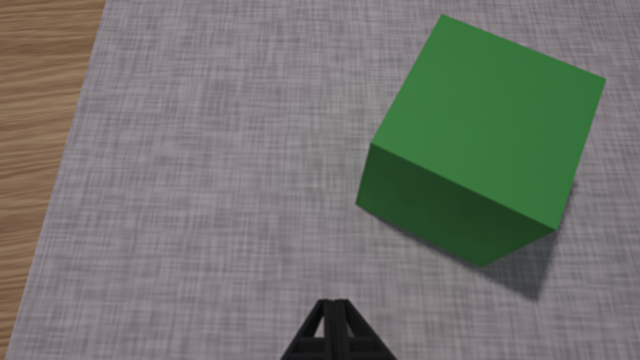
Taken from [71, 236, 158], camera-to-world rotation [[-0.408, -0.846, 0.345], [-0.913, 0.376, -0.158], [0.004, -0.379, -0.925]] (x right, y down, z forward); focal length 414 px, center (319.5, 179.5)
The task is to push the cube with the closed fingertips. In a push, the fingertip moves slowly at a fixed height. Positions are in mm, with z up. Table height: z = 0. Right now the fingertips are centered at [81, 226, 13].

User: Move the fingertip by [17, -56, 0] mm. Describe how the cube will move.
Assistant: It slides, and turns counterclockwise by about 15° (seen from above).

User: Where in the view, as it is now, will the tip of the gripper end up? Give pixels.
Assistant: [450, 200]
